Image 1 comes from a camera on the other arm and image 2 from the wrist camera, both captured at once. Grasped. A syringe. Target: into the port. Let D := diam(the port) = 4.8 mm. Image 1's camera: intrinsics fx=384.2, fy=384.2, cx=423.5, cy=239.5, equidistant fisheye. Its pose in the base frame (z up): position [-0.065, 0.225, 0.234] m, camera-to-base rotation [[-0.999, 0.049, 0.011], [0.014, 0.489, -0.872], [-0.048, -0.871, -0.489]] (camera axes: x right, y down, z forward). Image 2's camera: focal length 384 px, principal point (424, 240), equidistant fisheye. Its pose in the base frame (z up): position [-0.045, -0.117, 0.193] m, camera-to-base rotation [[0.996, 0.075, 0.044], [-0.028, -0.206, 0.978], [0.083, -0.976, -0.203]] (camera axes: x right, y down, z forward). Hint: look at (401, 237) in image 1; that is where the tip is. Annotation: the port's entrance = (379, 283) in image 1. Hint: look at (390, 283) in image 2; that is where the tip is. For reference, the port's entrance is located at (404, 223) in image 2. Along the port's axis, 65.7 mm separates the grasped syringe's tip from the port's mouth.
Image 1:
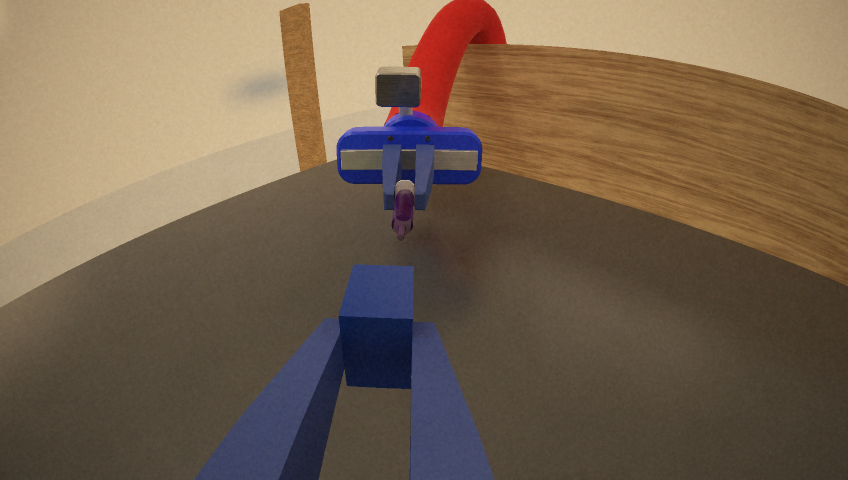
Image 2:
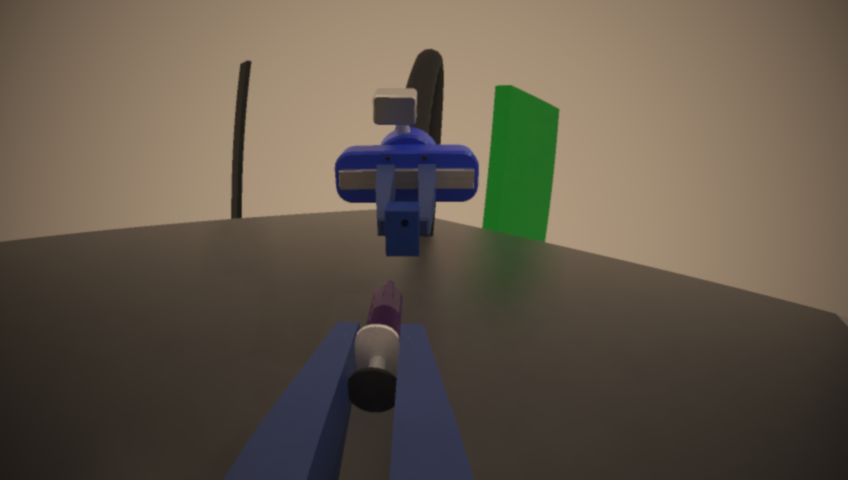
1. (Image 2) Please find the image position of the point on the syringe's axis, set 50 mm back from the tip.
(381, 338)

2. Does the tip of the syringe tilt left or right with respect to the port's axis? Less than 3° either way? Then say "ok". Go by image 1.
ok

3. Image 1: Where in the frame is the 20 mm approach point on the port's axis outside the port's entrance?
(383, 257)

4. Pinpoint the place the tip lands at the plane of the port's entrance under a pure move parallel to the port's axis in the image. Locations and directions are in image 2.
(396, 243)

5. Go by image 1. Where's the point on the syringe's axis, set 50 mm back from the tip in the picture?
(404, 204)

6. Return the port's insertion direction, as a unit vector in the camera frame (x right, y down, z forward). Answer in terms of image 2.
[-0.02, -0.26, 0.96]

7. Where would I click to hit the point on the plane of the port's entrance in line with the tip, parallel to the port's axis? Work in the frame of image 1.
(393, 312)

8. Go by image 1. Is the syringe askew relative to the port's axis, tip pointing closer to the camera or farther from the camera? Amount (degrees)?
0°

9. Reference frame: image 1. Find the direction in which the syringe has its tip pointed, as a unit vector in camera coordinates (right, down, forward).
[0.01, 0.44, -0.90]

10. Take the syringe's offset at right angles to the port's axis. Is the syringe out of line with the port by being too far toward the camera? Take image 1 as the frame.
No
